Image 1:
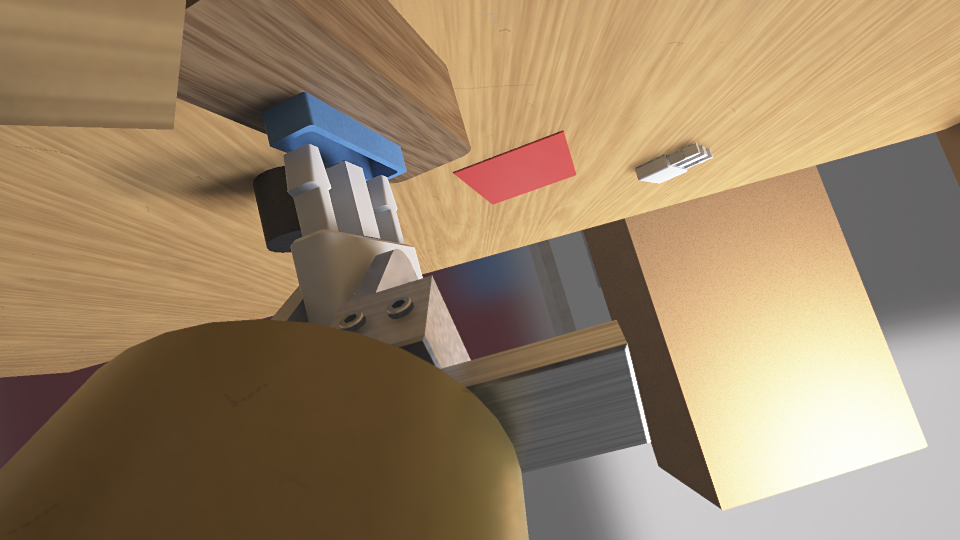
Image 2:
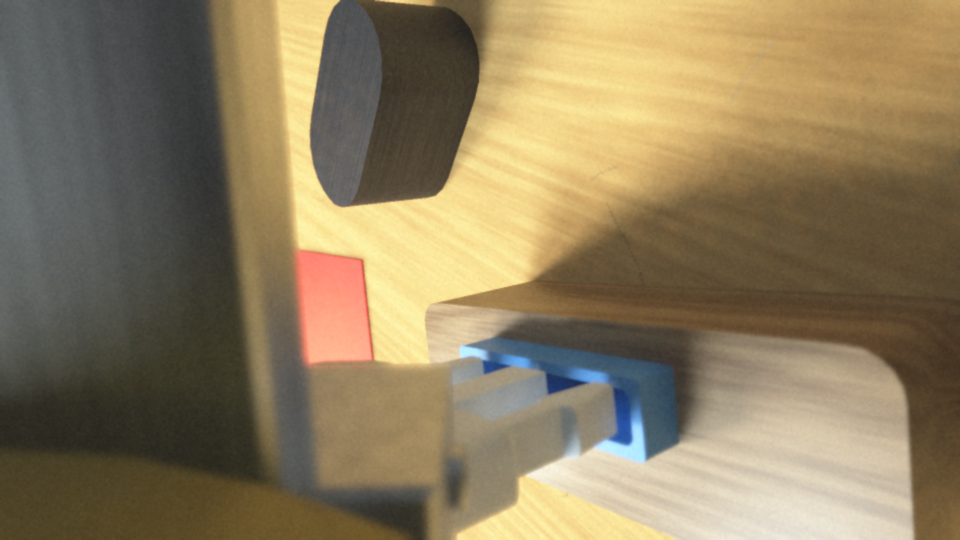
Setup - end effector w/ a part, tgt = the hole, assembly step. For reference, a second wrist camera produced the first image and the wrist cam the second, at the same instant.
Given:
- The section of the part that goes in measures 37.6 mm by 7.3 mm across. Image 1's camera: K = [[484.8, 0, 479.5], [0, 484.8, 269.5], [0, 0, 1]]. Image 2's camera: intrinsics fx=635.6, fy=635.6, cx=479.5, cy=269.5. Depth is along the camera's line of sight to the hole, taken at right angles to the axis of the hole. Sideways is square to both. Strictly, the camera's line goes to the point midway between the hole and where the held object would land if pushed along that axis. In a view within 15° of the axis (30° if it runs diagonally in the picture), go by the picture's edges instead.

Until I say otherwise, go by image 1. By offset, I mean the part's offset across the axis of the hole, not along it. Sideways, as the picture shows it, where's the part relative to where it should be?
Too far left

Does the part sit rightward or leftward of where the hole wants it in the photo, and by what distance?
Leftward, 2 mm

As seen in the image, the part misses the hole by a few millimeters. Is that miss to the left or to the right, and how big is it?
To the left, 2 mm

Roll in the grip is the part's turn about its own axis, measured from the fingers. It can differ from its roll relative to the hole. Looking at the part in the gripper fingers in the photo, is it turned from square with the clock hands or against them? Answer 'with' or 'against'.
against
